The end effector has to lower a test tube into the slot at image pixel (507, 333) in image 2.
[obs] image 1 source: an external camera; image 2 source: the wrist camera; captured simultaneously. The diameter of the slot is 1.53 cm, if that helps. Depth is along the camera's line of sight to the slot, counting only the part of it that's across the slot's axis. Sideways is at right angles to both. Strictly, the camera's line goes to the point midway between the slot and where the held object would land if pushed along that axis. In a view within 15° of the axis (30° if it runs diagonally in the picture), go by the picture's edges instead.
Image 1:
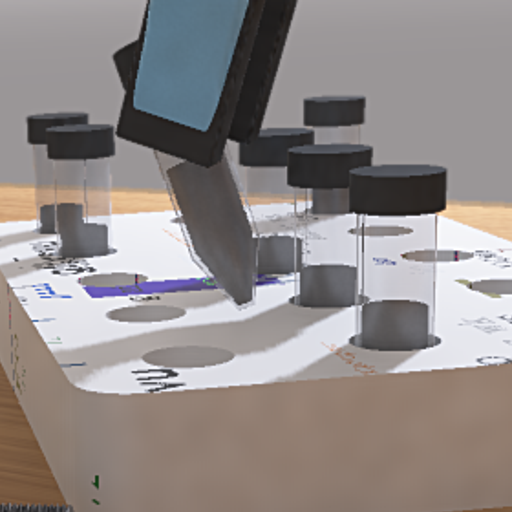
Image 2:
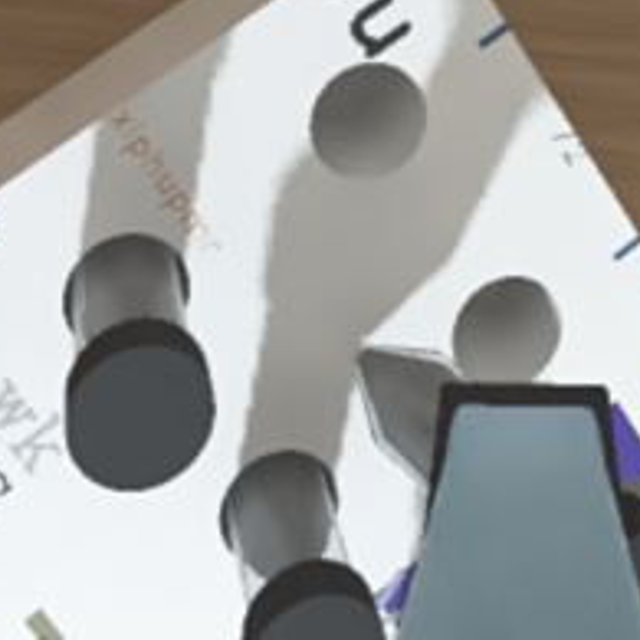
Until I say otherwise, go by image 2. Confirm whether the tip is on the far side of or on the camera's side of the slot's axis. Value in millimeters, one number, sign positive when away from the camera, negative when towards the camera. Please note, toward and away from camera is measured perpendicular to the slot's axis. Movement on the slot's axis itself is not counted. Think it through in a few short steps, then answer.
Image 2: tip at (362, 355), slot at (507, 333)
Image 1: tip at (246, 307), slot at (145, 313)
Let g be the gap along the axis, d the offset away from image 2's camera, and s the offset to the right in image 2
s ≈ -17.5 mm
In image 2 it looks -8.2 mm out along the axis: 0.53 g + 0.85 d + 0.07 s = -8.2
In image 1 it looks 0.5 mm out along the axis: 0.98 g + 0.21 d - 0.02 s = 0.5
Solving: g = 2.2 mm, d = -9.6 mm
So: -9.6
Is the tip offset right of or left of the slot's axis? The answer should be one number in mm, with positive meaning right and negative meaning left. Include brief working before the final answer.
Tip at (362, 355), slot at (507, 333)
Gap along the axis ≈ 2.2 mm
Pushed straight in, it lands at (358, 346)
Its miss has a component of 138.8 px left
Scale that way ≈ 7.95 px/mm
Offset = 138.8 / 7.95 = 17.5 mm
So: -17.5
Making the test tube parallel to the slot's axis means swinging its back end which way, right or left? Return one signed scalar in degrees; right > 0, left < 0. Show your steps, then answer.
Tip at (362, 355)
10 mm back along its center line: (407, 395)
If it were straight, that would be at (379, 396)
The difference has a component of 24.9 px right
At about 8.64 px/mm, that's 24.9 / 8.64 = 2.9 mm
Its back end leans asin(2.9 / 10) = 17° that way, so its tip points left
So: -17
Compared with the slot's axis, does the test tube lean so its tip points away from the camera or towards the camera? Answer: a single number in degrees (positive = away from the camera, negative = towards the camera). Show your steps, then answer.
If it were straight, the test tube would be seen about 30° from end-on
It's seen about 45° from end-on
Its back end leans 45 - 30 = 15° away from the camera, so its tip points towards the camera
So: -15
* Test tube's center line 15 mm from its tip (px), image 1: (219, 229)
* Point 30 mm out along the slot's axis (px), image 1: (141, 152)
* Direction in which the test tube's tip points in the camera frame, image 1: [0.34, 0.94, 0.05]
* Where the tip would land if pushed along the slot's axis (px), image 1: (246, 319)
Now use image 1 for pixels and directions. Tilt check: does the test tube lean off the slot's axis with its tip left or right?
Right
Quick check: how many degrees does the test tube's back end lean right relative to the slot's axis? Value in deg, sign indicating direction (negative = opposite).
-18
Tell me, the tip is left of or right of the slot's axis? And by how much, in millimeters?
18.6 mm right
